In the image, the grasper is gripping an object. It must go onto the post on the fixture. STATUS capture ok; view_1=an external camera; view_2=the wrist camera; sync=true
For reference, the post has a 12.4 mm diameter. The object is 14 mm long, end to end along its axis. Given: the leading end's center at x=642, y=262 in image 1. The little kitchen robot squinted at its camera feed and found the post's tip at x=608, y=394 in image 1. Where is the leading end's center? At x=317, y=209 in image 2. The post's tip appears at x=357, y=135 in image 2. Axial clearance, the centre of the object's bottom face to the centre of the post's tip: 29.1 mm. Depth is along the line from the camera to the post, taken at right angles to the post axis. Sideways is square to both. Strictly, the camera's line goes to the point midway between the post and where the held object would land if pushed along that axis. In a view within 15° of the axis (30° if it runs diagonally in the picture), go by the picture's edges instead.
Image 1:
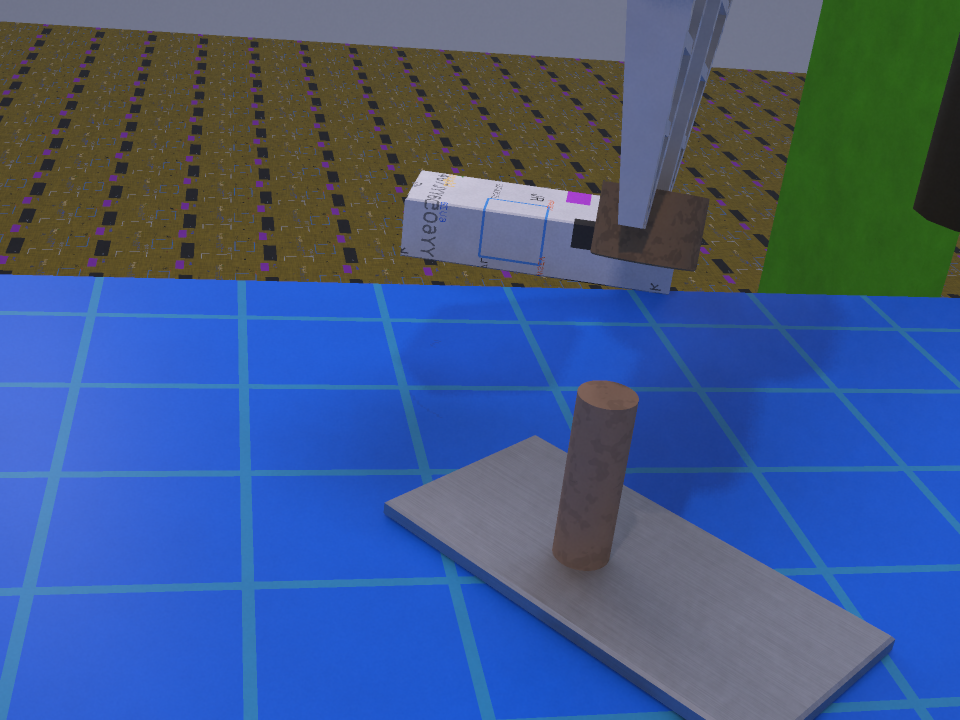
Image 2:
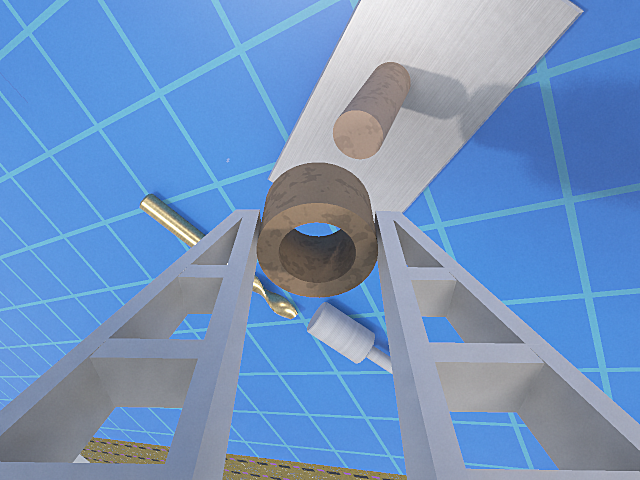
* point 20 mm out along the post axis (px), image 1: x=623, y=303
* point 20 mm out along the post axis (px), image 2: x=332, y=176
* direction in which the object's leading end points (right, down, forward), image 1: [-0.16, 0.98, 0.14]

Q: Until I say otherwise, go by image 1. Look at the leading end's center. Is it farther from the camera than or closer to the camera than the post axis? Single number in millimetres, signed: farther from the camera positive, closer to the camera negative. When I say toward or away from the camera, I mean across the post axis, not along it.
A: 0

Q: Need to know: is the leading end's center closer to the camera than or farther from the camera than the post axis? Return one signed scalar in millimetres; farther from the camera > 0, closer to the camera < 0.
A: 0

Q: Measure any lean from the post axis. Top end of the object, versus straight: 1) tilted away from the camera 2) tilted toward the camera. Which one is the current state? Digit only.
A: 1

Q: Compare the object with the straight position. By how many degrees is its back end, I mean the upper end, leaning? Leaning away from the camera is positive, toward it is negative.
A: +19°

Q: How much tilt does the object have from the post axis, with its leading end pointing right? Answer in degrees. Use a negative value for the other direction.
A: -1
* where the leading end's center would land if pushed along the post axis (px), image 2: x=357, y=144
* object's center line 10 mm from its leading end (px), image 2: x=317, y=241
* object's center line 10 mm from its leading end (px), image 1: x=652, y=209
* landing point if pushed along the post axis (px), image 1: x=618, y=397
